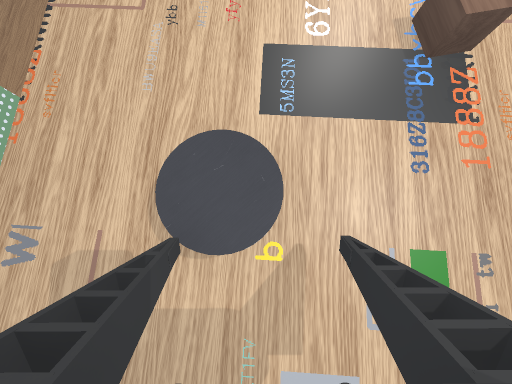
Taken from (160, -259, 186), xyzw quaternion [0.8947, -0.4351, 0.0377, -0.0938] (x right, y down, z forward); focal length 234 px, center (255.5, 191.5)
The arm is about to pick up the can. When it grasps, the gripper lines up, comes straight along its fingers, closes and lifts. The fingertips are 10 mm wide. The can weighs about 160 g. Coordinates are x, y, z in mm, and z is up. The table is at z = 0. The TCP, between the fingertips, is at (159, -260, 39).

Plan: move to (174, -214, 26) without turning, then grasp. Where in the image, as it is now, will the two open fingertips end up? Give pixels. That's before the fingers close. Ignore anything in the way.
(152, 185) and (291, 183)

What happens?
It's held firmly, and lifts cleanly.

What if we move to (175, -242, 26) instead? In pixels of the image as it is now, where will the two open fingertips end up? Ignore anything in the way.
(182, 208) and (325, 206)

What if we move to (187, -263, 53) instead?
(208, 207) and (379, 205)

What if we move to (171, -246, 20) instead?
(185, 216) and (323, 215)

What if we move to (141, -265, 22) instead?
(175, 270) and (322, 269)
